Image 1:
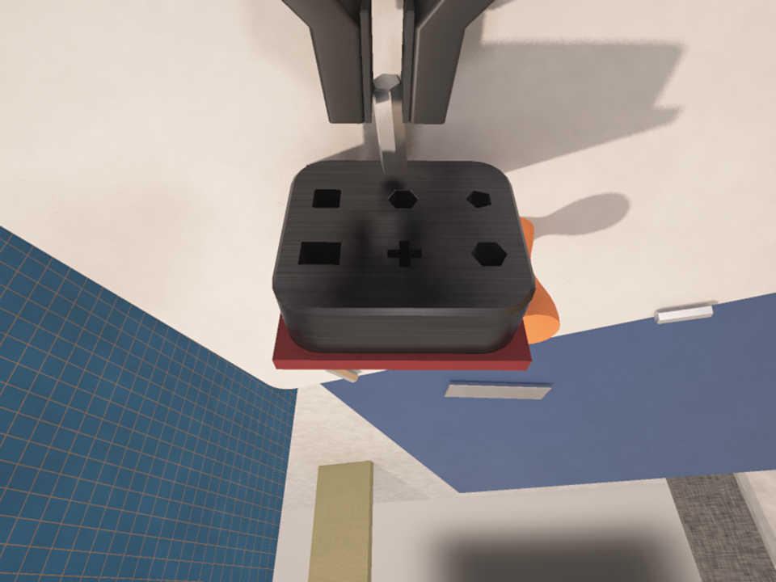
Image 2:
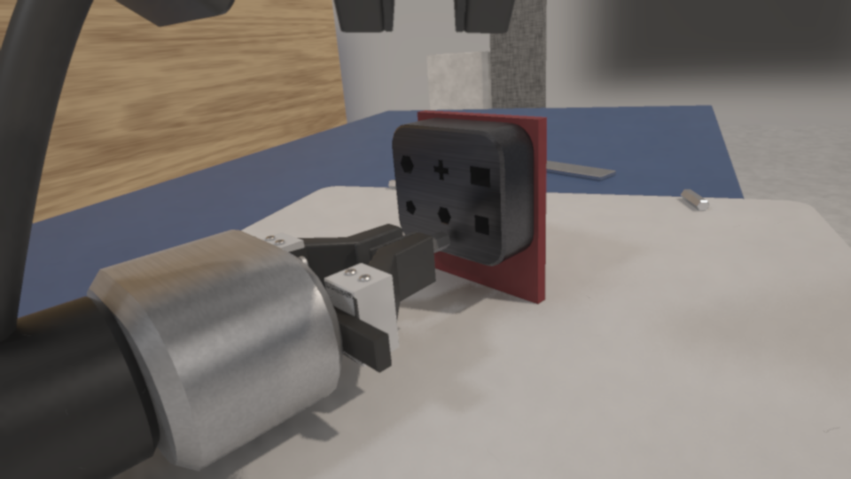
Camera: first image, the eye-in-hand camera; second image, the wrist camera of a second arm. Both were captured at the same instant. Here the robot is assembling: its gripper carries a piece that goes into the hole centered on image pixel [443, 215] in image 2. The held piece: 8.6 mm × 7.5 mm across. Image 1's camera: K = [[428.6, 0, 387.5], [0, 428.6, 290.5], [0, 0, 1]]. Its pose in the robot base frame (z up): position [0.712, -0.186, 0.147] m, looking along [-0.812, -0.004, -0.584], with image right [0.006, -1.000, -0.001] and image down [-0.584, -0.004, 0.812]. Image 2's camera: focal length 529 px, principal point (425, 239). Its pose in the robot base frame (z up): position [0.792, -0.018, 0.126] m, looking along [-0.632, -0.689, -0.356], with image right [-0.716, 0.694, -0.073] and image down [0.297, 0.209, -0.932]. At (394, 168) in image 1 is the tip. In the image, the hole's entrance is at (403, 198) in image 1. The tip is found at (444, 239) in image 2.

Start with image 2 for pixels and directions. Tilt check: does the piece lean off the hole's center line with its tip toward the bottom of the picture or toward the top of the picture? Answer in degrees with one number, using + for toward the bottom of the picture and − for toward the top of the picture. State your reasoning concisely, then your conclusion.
Tip at (444, 239)
10 mm back along its center line: (431, 244)
If it were straight, that would be at (429, 245)
The difference has a component of 0.6 px toward the top of the picture
At about 2.13 px/mm, that's 0.6 / 2.13 = 0.3 mm
Its back end leans asin(0.3 / 10) = 2° that way, so its tip points toward the bottom of the picture
Answer: 2
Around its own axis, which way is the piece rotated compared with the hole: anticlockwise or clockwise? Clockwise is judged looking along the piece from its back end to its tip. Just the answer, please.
clockwise
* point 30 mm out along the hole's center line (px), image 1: (407, 109)
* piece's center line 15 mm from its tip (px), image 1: (390, 128)
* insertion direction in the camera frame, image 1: [-0.01, 0.58, 0.81]
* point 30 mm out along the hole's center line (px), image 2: (397, 233)
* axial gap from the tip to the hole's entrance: 3.4 mm
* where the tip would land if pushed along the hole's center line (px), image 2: (449, 237)
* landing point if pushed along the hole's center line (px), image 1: (394, 176)
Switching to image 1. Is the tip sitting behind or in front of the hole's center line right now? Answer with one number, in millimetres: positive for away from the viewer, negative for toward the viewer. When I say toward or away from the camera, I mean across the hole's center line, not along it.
10.6
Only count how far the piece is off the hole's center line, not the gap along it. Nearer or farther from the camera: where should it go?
nearer
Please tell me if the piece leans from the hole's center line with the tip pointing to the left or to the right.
right
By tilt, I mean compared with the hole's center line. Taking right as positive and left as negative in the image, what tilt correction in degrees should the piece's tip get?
-5°
